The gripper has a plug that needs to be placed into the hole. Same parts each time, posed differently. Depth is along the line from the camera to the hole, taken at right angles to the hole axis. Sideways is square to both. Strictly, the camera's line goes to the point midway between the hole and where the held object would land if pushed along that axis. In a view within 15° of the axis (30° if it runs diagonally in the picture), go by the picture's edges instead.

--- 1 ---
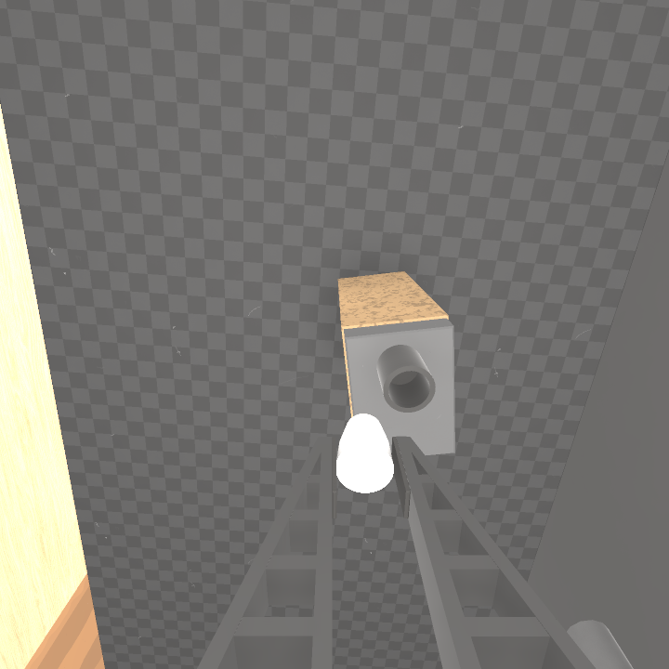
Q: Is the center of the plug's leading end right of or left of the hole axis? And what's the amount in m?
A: left, 0.0219 m

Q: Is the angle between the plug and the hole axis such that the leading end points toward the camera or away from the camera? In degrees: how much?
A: away, 2°

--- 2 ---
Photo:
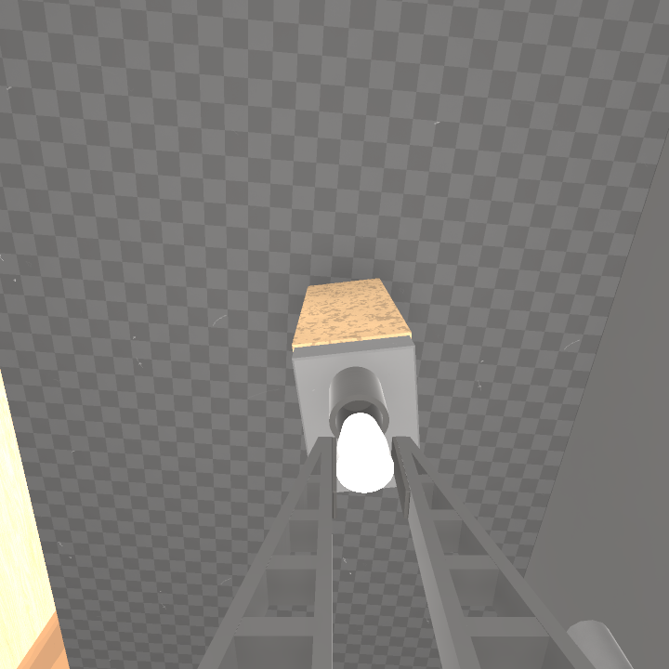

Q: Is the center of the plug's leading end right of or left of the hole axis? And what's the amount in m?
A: 0.0000 m

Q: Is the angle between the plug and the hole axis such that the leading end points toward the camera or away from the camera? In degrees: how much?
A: 0°

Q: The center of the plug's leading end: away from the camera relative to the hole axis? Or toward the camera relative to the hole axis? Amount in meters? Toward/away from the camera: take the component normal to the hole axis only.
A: 0.0000 m

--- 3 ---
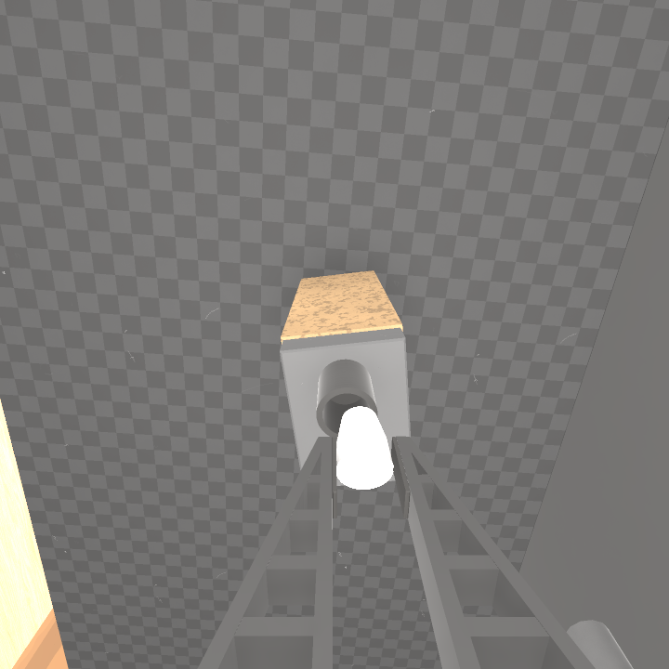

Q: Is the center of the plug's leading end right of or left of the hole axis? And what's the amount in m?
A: right, 0.0045 m

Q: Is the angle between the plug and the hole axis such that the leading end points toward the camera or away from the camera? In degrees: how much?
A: toward, 10°

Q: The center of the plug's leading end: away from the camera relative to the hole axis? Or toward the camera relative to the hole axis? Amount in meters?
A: away, 0.0011 m

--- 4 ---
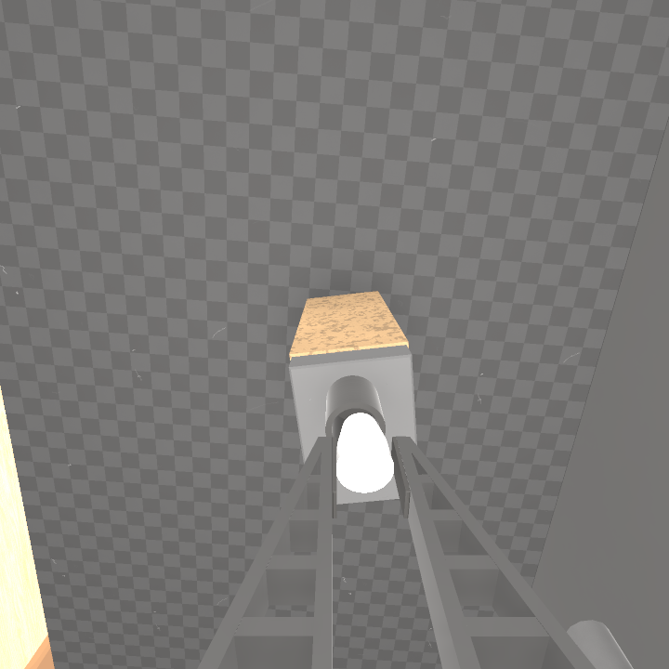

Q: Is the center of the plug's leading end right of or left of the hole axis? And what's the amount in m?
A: right, 0.0018 m

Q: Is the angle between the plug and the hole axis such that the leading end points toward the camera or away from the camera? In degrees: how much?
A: toward, 3°

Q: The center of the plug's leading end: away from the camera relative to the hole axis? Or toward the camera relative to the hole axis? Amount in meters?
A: toward, 0.0022 m

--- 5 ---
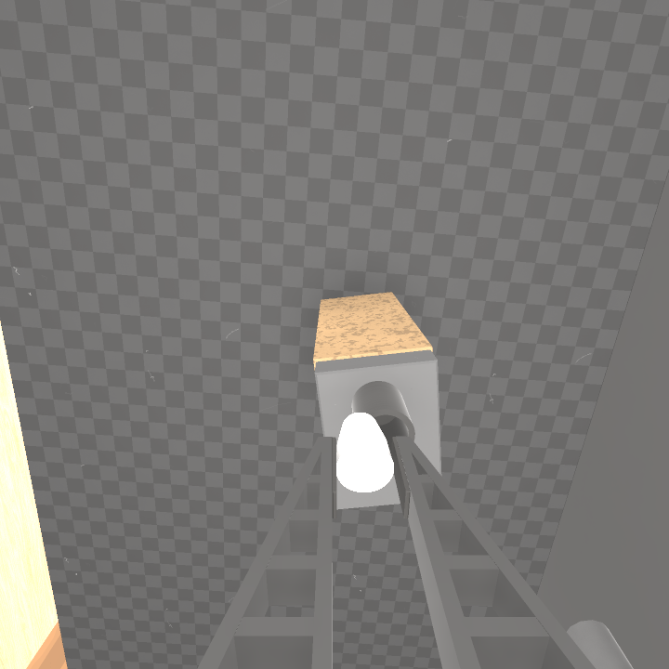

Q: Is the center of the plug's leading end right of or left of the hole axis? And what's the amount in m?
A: left, 0.0089 m

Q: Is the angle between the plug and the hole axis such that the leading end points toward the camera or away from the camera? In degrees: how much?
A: toward, 3°

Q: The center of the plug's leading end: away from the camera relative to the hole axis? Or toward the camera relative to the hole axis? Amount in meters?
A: toward, 0.0075 m

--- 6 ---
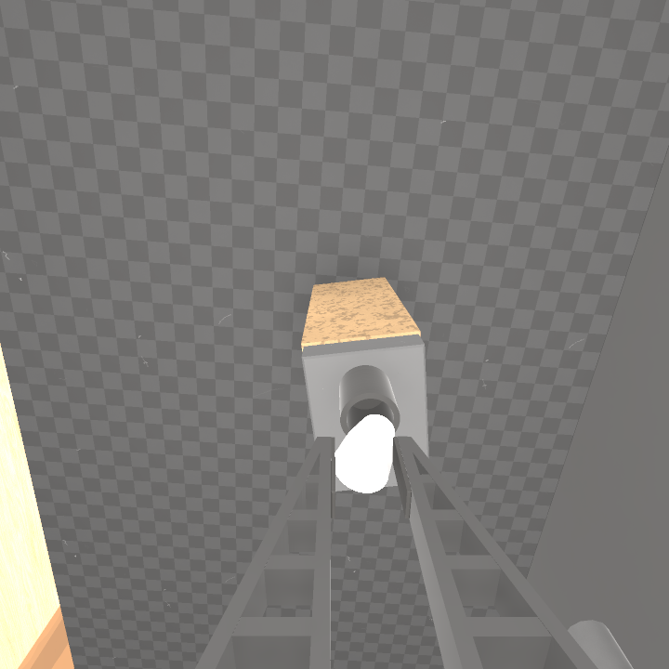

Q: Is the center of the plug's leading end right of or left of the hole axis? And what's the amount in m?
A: right, 0.0019 m

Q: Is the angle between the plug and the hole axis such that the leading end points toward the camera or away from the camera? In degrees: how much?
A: away, 4°

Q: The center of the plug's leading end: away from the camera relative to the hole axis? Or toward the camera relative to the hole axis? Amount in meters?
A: away, 0.0007 m

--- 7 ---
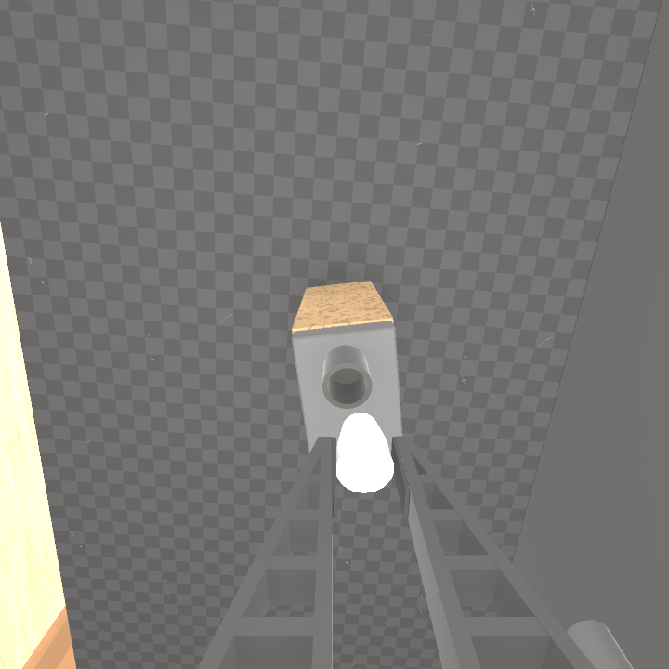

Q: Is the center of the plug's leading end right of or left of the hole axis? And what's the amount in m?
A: right, 0.0033 m

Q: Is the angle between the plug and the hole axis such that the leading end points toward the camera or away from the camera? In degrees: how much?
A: toward, 2°

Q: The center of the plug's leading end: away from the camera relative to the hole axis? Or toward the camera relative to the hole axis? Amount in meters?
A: away, 0.0005 m

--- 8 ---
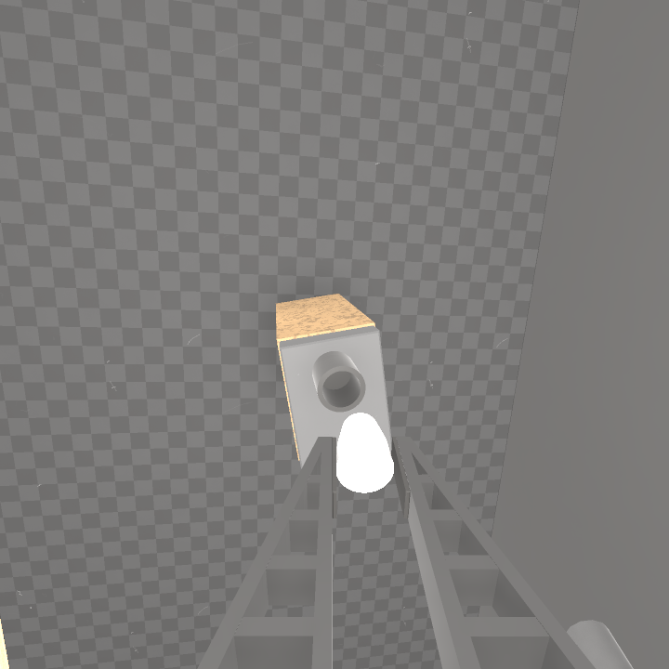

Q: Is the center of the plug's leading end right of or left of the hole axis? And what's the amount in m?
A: right, 0.0002 m

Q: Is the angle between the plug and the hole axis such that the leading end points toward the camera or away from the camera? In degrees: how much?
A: toward, 2°

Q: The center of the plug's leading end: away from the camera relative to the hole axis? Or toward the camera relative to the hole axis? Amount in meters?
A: 0.0000 m
